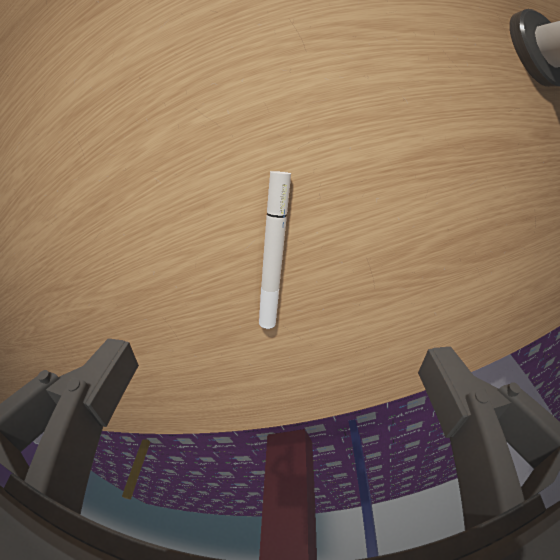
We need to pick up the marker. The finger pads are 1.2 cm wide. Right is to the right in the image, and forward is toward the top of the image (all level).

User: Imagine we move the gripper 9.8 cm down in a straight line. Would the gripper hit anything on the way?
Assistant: No
